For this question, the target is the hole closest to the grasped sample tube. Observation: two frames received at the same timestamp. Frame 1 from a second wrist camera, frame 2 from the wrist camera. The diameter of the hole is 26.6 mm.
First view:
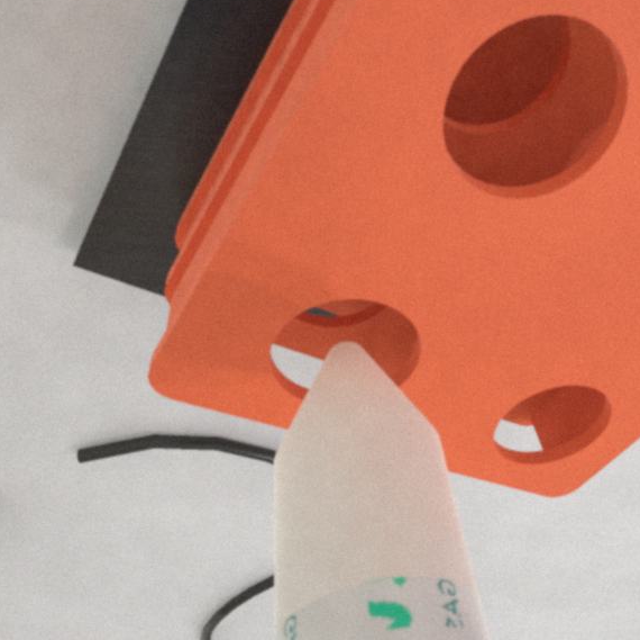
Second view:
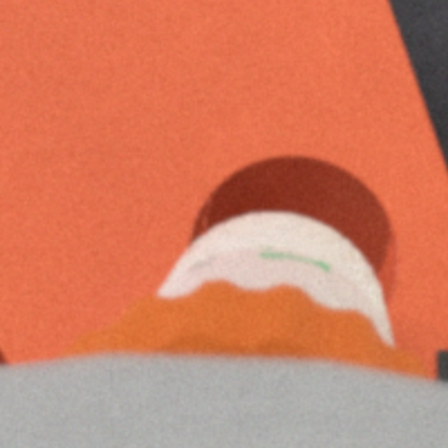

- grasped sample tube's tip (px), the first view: (346, 354)
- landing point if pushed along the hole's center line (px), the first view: (344, 344)
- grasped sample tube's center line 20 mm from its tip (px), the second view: (273, 321)

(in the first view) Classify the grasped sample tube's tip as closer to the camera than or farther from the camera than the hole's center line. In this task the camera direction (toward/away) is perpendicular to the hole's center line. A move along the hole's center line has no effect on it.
closer

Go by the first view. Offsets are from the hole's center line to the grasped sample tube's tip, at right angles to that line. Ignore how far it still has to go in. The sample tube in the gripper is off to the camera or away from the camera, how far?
To the camera, 3 mm.
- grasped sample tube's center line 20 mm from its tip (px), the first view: (358, 450)
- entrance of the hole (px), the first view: (347, 357)
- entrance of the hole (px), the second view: (293, 262)
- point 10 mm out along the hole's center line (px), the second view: (291, 277)
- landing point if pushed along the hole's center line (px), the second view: (280, 283)
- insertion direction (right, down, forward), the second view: [-0.01, -0.26, 0.97]
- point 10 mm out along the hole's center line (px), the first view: (352, 400)
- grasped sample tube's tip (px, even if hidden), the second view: (279, 287)

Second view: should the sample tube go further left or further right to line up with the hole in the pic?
further right
